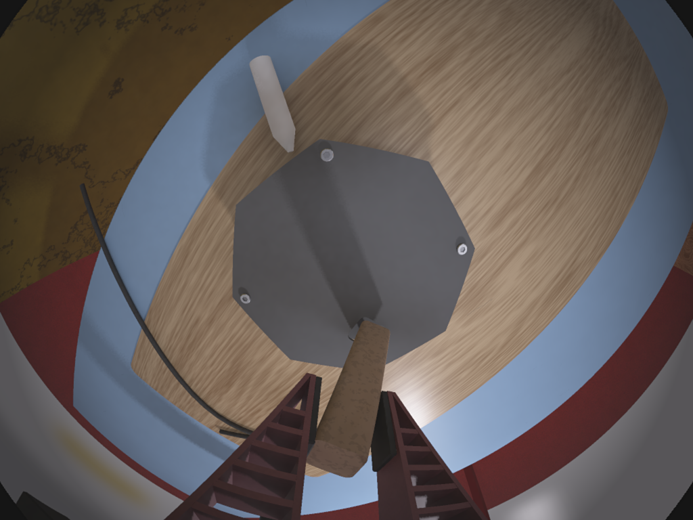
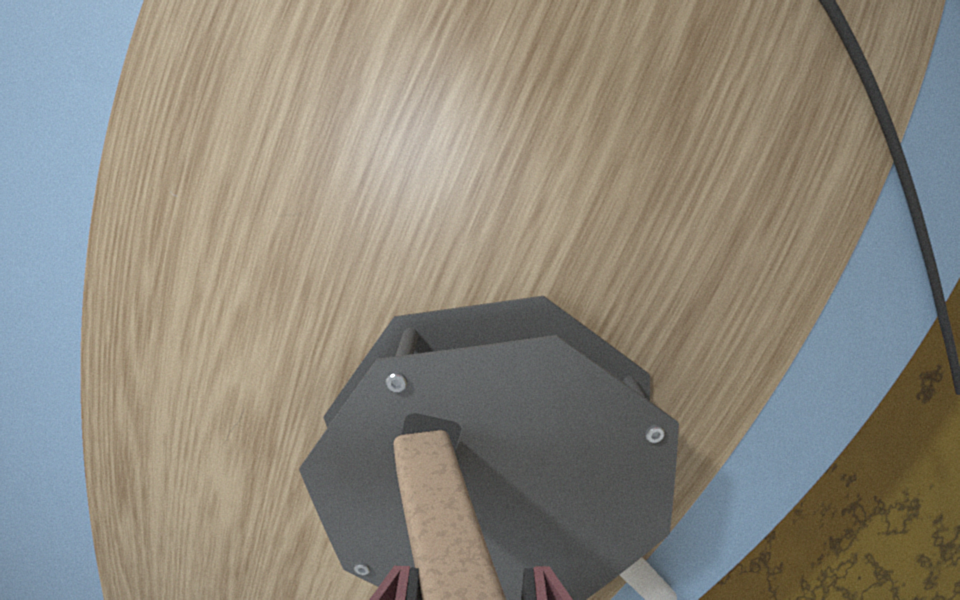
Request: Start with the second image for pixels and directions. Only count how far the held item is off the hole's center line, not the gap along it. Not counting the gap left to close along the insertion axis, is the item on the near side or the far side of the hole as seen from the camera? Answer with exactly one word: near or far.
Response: far
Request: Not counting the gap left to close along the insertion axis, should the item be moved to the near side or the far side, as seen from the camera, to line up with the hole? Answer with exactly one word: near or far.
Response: near
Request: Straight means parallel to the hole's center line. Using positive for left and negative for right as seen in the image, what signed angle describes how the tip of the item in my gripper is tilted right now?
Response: 14°
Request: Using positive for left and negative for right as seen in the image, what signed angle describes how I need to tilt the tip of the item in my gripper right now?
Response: -14°
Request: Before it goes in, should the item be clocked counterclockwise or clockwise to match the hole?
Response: clockwise
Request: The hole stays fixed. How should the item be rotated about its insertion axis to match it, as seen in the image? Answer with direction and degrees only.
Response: clockwise 14 degrees
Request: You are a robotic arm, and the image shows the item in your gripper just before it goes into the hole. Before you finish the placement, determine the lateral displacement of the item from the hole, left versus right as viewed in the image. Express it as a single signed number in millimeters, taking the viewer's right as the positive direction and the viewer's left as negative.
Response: -1.3 mm
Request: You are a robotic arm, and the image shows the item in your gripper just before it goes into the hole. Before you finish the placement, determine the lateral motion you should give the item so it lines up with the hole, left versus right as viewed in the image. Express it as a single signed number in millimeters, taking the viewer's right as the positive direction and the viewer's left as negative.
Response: +1.3 mm
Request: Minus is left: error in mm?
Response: -1.3 mm
